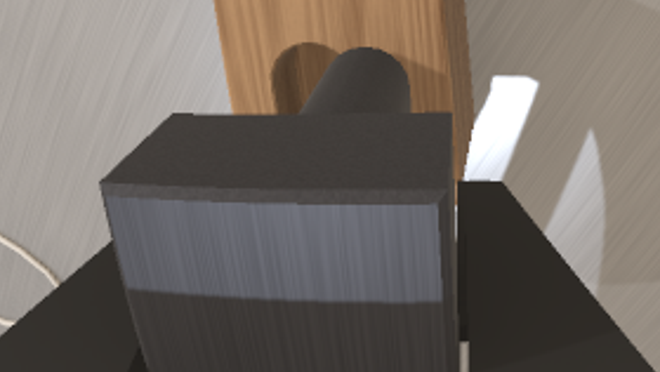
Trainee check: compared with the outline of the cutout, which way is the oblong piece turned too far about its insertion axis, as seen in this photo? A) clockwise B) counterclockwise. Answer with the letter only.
A
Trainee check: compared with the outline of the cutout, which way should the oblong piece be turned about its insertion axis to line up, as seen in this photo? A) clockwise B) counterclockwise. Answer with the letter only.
B
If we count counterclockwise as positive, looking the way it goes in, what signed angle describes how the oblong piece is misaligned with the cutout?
-3.2°
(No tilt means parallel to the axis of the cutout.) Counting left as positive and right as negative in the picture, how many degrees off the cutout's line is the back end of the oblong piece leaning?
-5.0°
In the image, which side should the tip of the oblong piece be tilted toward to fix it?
Right
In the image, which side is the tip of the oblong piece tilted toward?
Left
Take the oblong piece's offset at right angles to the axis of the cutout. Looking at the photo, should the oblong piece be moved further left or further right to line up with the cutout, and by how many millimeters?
Further left, 10.8 mm
